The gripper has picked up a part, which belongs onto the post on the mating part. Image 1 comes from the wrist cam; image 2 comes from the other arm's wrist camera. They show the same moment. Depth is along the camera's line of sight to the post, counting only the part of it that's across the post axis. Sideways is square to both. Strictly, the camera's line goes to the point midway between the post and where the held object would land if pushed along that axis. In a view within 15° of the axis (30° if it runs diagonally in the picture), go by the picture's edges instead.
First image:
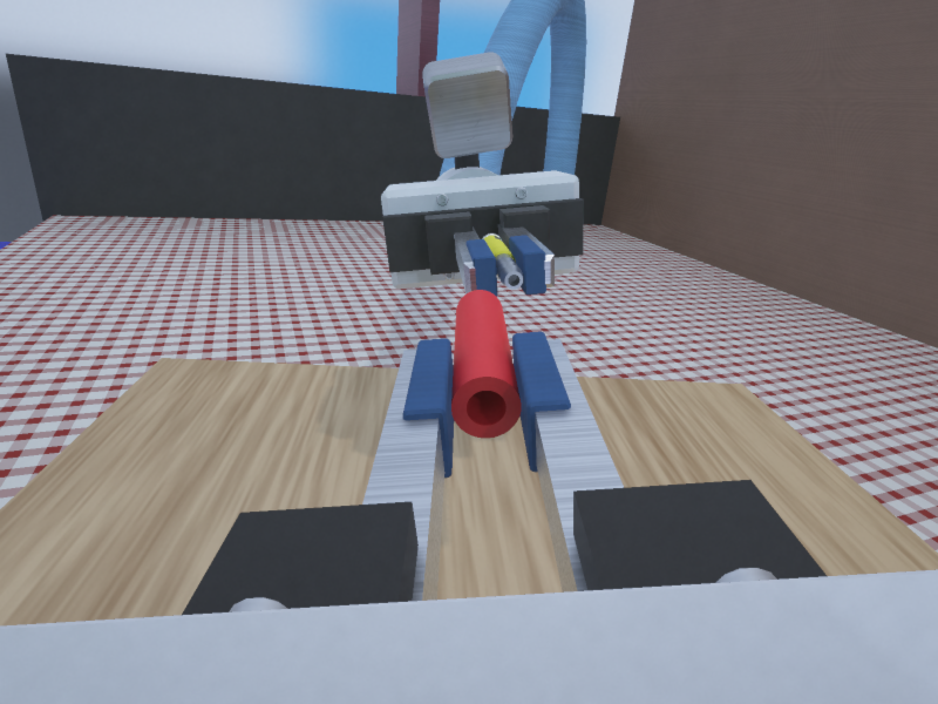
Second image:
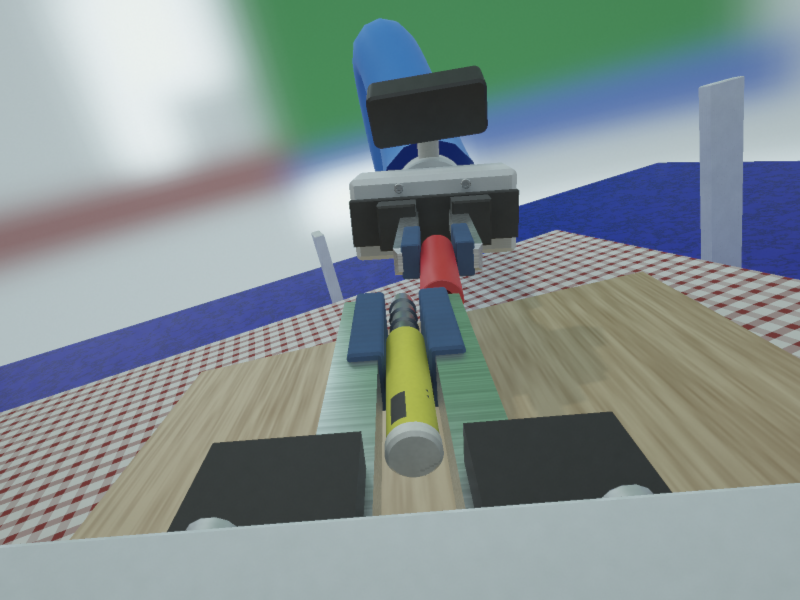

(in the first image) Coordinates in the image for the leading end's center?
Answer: [479, 312]
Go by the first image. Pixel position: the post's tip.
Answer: [513, 280]
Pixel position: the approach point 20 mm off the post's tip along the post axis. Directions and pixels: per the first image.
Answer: [525, 298]
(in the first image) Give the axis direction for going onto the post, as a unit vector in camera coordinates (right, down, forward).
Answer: [-0.08, -0.36, 0.93]
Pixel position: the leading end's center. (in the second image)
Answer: [441, 300]
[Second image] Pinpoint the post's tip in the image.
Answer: [402, 302]
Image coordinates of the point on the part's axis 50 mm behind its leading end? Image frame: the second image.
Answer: [437, 253]
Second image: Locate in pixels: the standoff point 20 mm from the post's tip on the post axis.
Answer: [400, 276]
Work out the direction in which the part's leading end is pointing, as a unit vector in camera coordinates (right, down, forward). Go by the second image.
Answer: [-0.05, 0.36, -0.93]
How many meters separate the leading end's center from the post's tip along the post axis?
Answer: 0.0110 m
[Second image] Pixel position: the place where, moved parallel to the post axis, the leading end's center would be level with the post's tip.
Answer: [446, 316]
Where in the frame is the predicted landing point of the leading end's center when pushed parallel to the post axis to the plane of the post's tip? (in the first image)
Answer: [475, 301]
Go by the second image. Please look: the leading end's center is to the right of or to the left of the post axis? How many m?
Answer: Right, 0.0109 m
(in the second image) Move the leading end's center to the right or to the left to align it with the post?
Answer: Left
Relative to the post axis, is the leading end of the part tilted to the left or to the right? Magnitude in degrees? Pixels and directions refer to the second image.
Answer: Left, 4°
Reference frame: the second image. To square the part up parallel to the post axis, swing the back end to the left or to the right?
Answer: Left
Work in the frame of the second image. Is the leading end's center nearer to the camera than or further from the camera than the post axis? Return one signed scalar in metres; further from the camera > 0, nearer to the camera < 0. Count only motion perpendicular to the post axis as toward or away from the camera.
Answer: 0.0065
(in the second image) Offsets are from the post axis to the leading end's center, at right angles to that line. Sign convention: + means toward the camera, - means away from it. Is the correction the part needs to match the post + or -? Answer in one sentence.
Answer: The correction is +.
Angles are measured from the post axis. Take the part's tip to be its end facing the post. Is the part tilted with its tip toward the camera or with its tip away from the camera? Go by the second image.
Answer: It's tilted 2° with its tip toward the camera.
